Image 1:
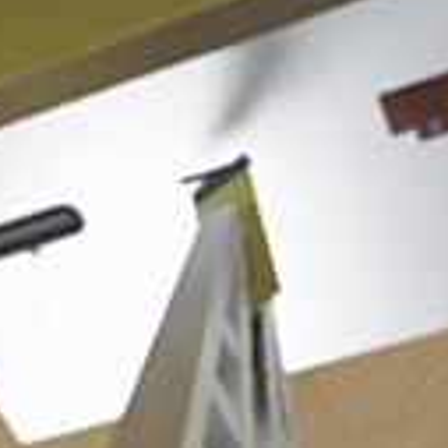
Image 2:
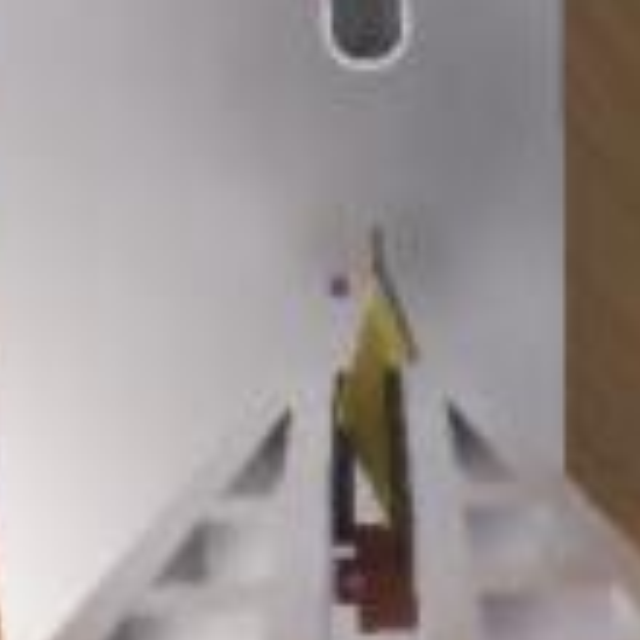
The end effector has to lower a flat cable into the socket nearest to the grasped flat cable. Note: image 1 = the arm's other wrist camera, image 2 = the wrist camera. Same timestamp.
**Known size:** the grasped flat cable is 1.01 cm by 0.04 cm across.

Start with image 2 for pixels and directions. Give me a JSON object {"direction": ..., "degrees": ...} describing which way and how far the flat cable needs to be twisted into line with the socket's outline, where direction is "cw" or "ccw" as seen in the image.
{"direction": "cw", "degrees": 18}
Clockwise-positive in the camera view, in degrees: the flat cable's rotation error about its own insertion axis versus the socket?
-18°
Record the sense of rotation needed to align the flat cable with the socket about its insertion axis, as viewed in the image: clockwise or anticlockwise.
clockwise
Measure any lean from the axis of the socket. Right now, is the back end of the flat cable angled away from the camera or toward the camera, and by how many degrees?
Away from the camera, 7 degrees
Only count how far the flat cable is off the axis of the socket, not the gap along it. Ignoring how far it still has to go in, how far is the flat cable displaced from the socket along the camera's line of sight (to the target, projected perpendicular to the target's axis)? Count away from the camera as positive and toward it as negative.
+1 mm
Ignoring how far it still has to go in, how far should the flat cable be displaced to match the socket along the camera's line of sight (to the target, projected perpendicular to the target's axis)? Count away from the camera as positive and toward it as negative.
-1 mm
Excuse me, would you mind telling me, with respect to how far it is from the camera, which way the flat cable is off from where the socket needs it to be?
Too far from the camera
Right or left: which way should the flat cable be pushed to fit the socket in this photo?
It should be pushed to the left.
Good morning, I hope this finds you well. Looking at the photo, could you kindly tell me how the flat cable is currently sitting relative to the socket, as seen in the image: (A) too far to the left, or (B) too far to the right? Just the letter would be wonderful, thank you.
B
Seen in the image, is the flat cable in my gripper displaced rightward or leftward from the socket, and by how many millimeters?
Rightward, 2 mm
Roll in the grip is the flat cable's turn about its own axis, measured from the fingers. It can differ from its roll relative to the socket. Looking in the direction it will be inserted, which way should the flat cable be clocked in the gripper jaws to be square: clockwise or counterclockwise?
Clockwise
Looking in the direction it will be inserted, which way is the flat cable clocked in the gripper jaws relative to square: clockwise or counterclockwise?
Counterclockwise
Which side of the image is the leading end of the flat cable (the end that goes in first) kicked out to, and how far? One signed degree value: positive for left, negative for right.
-7°
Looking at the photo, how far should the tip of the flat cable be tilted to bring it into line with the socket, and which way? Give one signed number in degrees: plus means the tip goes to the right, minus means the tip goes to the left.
-7°
